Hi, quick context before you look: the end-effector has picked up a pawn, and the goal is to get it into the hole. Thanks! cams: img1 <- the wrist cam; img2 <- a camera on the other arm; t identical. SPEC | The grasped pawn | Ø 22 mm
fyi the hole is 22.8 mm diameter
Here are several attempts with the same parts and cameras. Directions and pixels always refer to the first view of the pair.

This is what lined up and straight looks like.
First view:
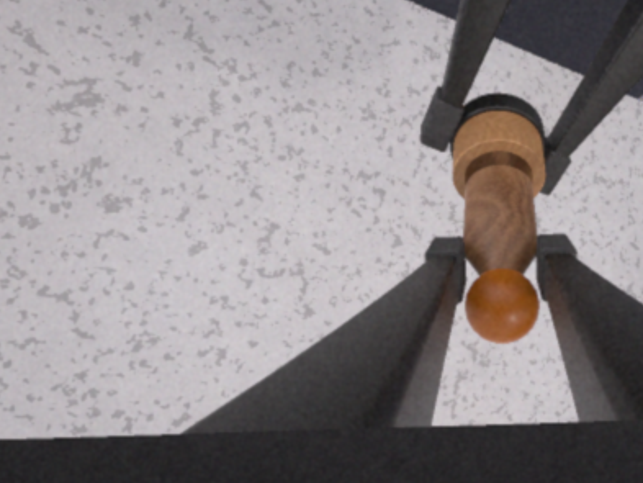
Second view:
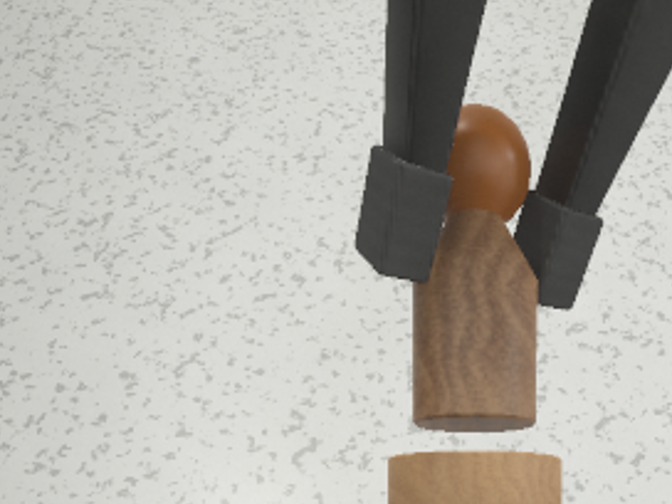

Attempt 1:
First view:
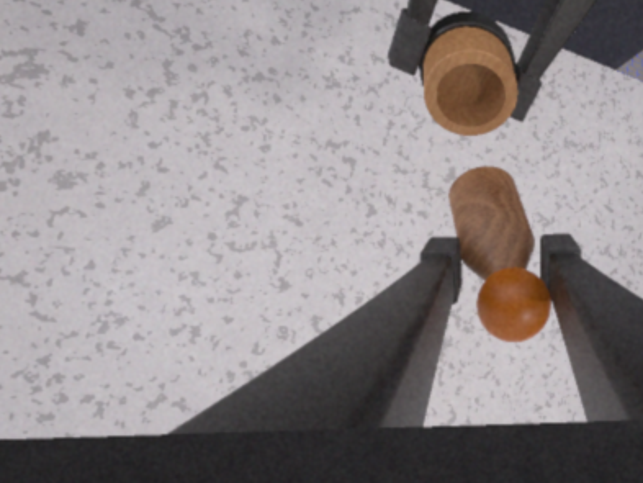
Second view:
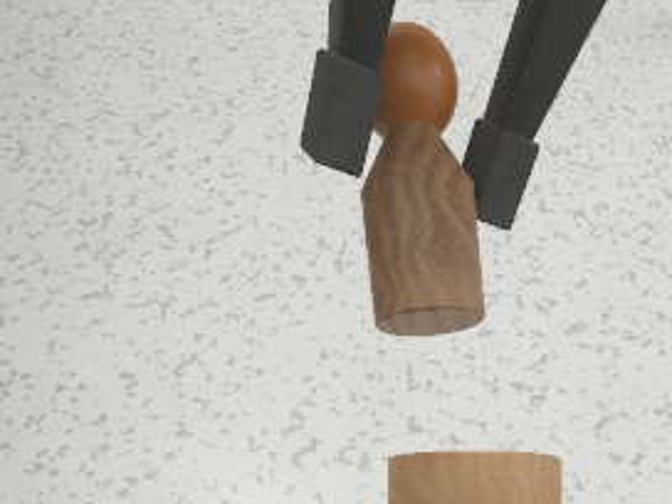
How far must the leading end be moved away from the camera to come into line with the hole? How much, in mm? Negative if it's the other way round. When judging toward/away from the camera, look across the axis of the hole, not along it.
-16.8

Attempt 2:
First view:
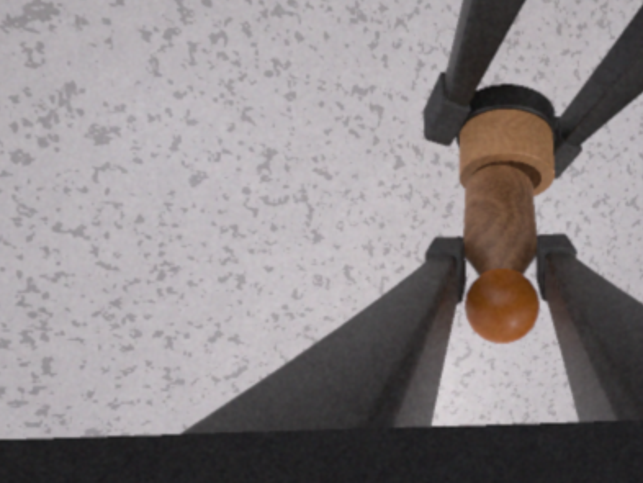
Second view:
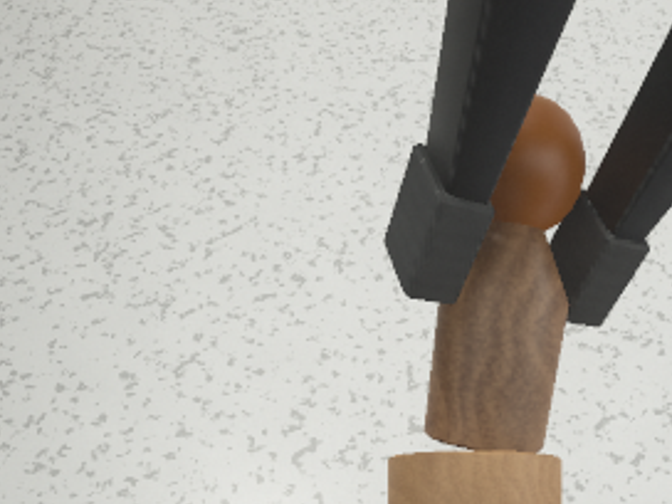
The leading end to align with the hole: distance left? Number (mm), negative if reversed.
-2.4
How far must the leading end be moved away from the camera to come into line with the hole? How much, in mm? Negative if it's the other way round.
-1.0

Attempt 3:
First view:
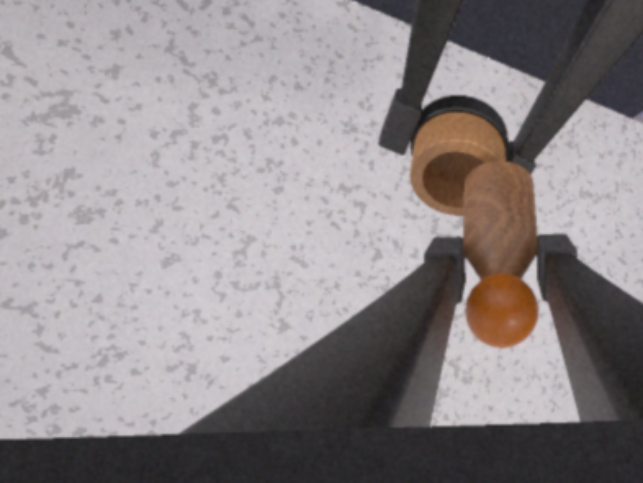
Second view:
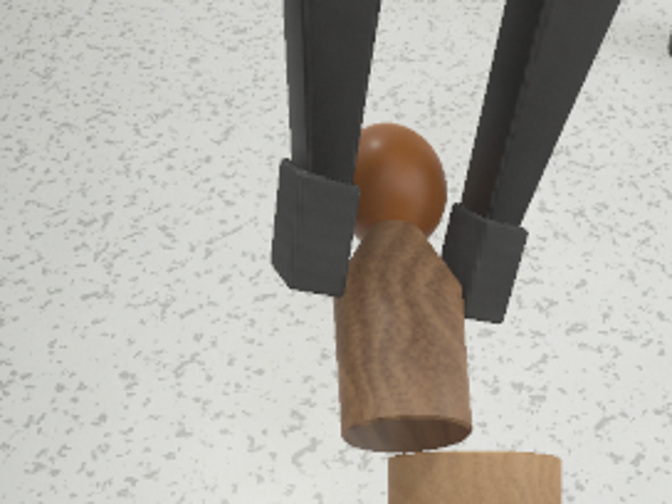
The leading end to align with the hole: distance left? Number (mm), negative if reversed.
13.1
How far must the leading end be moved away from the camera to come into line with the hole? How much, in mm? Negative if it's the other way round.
1.6

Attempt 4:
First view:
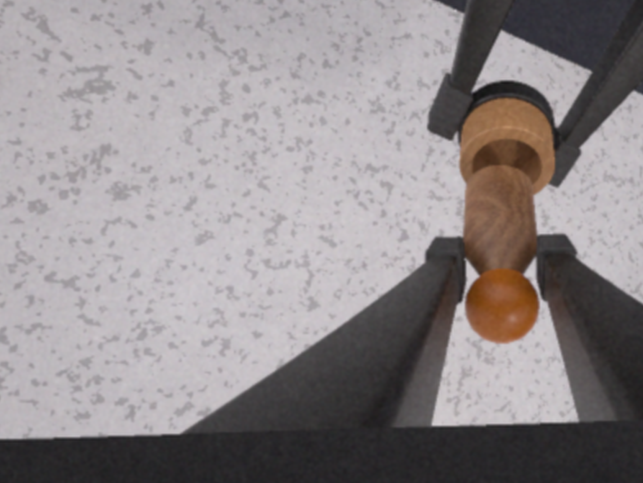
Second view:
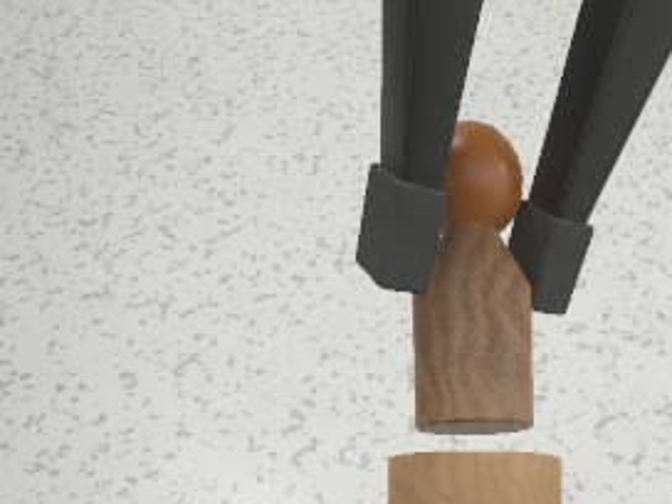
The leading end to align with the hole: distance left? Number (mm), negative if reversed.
-2.5
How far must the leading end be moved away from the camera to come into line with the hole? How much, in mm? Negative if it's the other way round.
-4.5
